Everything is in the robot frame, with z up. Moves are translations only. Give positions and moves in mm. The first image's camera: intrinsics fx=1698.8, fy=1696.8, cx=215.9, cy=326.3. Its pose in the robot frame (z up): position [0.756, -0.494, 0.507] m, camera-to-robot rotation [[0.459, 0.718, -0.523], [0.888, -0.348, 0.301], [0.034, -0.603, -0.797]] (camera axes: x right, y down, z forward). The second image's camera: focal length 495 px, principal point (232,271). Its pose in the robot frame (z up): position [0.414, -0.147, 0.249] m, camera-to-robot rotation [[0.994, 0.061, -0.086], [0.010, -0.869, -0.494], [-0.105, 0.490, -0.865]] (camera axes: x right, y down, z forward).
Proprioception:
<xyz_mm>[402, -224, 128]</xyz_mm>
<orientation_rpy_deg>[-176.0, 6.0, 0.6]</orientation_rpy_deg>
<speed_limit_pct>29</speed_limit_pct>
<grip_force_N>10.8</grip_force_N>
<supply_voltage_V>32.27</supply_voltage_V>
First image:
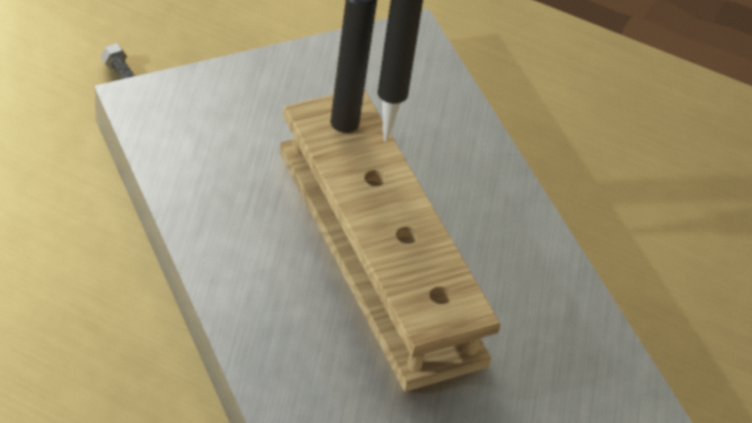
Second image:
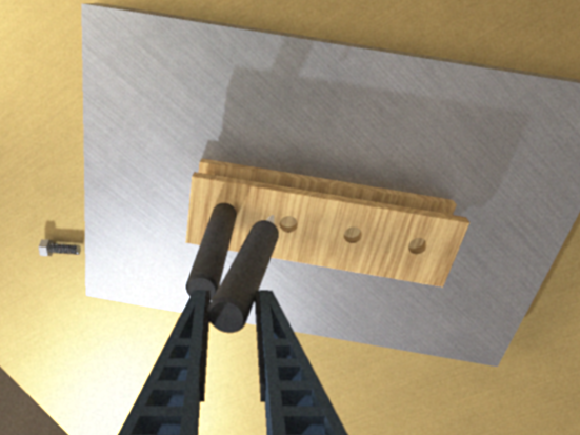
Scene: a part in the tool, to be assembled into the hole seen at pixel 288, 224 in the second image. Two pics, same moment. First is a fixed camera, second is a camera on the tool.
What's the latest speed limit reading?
29%
